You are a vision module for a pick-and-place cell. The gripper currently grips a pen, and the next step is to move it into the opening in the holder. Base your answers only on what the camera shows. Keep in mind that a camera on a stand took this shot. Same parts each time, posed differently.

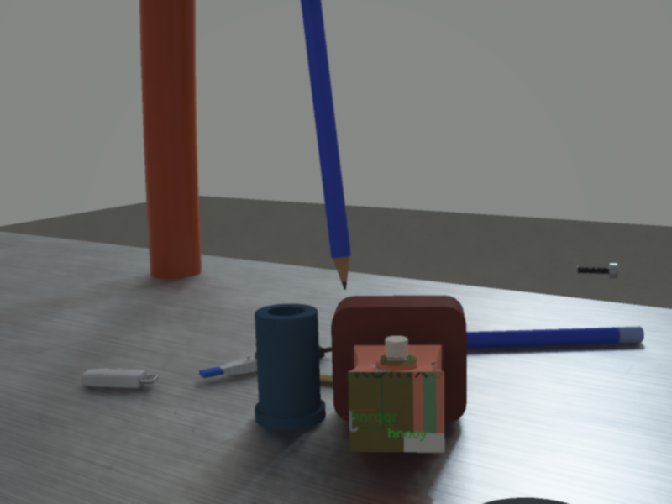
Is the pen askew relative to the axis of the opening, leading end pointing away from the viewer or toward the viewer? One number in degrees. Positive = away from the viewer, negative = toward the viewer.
-8
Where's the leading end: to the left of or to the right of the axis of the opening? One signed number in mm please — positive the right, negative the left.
+26.5
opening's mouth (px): [286, 311]

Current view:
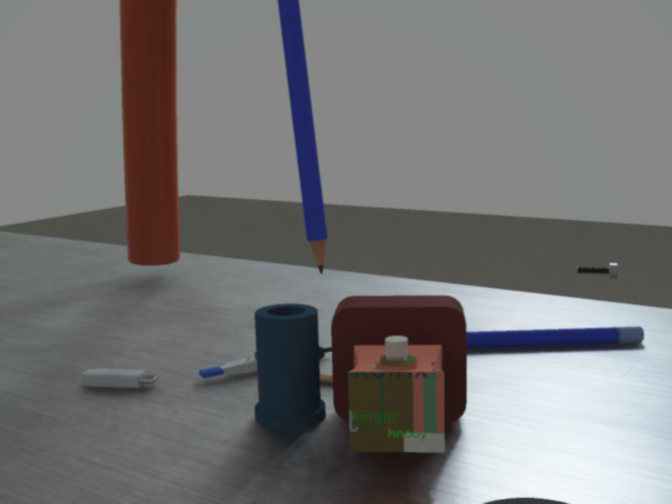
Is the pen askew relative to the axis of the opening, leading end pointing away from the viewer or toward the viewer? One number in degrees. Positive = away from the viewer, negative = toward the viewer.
-6
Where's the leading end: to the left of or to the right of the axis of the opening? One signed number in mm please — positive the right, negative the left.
+16.0
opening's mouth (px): [286, 311]

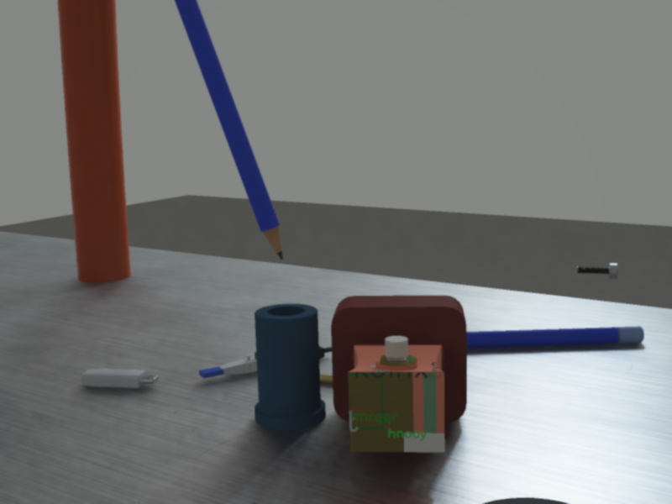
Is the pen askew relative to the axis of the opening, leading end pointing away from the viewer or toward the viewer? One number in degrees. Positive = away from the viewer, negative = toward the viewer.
-4
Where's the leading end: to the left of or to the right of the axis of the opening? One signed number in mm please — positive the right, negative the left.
-0.9
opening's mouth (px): [286, 311]

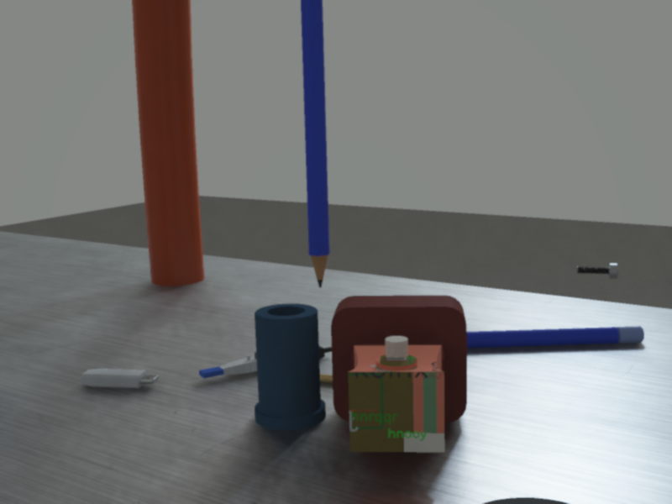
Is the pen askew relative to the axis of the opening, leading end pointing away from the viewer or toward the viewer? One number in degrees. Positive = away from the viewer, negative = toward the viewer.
0
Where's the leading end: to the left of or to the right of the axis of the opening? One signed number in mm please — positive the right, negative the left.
+15.3
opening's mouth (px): [286, 311]

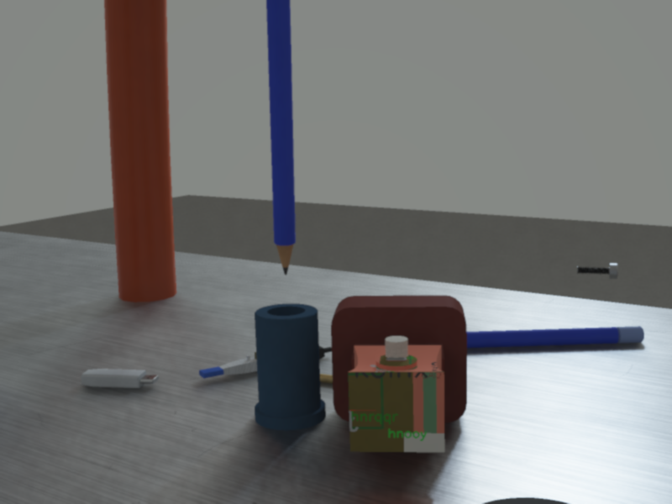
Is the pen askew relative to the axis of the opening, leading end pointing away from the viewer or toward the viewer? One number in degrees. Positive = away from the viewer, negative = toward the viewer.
+11
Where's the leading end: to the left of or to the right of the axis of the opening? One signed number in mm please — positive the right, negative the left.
+0.4
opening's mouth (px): [286, 311]

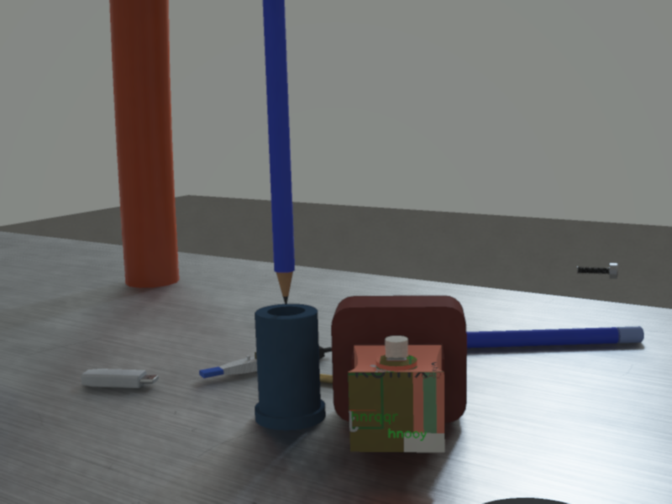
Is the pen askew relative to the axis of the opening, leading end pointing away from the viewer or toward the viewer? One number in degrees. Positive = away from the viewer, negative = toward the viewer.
0
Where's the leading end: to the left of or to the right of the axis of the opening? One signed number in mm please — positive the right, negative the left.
0.0
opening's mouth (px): [286, 311]

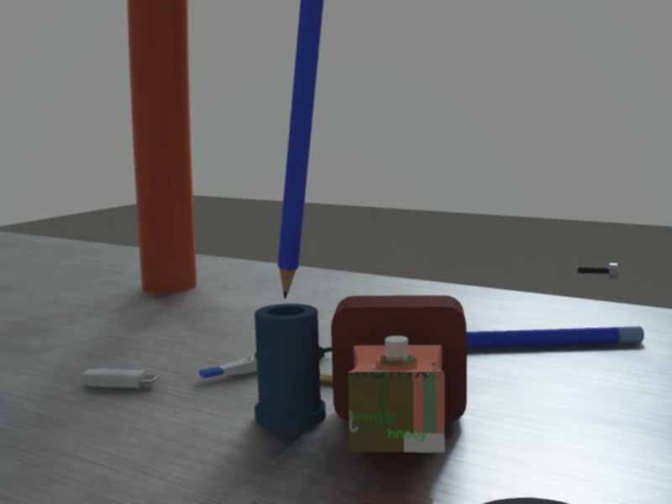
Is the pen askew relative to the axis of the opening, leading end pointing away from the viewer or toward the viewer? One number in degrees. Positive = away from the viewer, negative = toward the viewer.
+9
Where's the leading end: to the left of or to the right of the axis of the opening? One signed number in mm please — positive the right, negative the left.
-0.3
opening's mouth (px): [286, 311]
